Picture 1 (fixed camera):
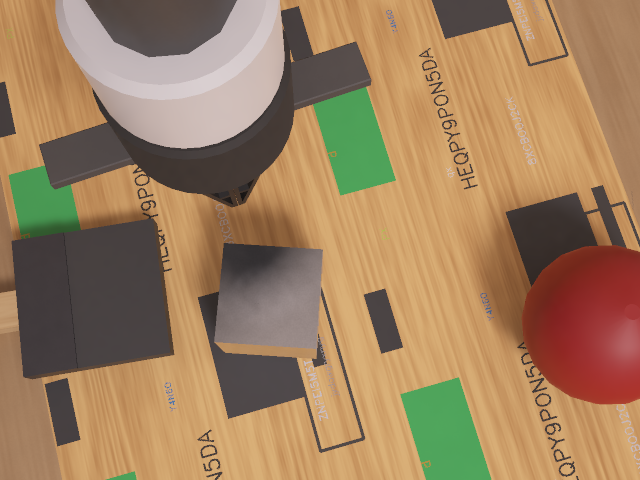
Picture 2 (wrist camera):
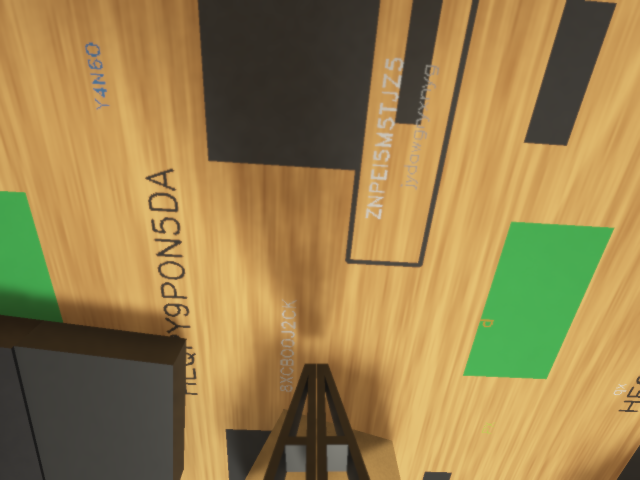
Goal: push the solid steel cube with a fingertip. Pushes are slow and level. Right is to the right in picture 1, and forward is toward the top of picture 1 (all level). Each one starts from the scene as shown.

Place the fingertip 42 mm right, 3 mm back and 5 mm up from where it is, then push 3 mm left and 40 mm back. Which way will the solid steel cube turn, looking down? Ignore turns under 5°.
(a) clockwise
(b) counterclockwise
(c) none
a

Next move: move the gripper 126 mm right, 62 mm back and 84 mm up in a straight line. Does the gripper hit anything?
No.

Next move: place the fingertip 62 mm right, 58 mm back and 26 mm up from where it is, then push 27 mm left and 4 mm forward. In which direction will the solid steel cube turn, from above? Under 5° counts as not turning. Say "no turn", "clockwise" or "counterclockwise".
no turn

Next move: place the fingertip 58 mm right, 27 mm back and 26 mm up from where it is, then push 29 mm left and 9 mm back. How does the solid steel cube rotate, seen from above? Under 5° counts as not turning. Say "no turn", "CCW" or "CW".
CCW

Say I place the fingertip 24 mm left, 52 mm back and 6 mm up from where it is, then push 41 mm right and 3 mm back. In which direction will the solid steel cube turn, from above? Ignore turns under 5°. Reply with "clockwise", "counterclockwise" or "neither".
neither
